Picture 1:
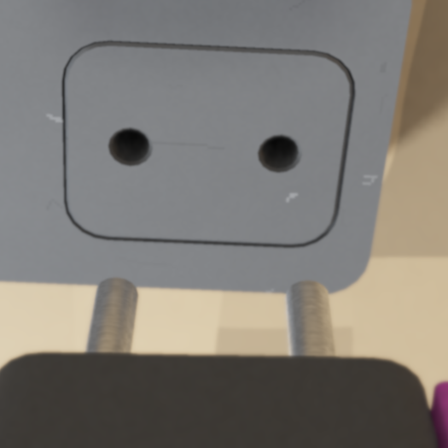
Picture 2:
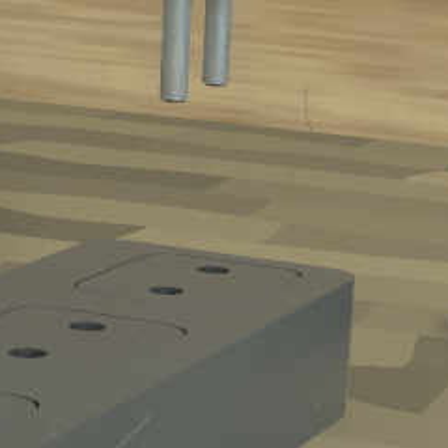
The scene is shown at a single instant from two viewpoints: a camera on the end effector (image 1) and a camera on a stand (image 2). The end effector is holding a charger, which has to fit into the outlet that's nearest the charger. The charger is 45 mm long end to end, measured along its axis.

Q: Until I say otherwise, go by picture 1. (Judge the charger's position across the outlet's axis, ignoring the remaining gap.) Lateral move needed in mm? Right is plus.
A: -0.6 mm
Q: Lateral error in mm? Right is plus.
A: 0.6 mm
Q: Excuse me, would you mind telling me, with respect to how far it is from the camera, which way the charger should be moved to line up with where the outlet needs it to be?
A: Farther from the camera
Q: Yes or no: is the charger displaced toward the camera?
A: Yes
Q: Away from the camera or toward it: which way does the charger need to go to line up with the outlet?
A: away
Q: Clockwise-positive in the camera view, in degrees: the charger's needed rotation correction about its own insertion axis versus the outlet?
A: 3.0°
